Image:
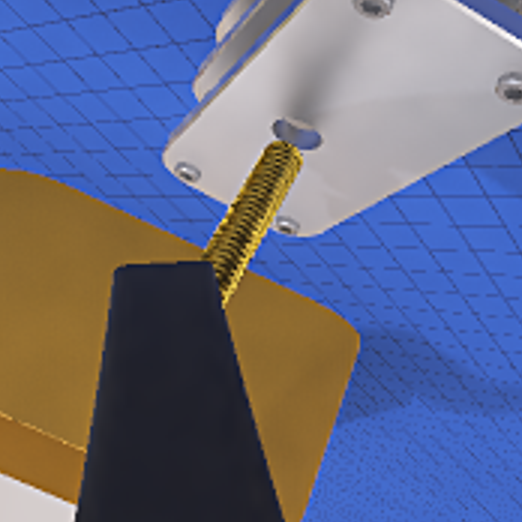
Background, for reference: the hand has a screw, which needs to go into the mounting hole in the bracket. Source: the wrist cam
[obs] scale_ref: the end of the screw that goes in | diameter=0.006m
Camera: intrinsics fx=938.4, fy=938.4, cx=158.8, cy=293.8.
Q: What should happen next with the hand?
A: Swing the screw's tail end 5.4° to the right and 20.6° away from the viewer, pivoting on its tip. Move the screw 0.6 mm to the right and 3.5 mm toward the viewer. Then guide it straight in.
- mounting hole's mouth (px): [296, 134]
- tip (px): [283, 156]
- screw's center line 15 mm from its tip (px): [246, 221]
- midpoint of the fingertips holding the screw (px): [167, 330]
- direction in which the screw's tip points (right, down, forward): [0.41, -0.67, 0.62]
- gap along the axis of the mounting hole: 2.0 mm
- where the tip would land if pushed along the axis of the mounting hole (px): [288, 145]
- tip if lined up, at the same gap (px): [292, 146]
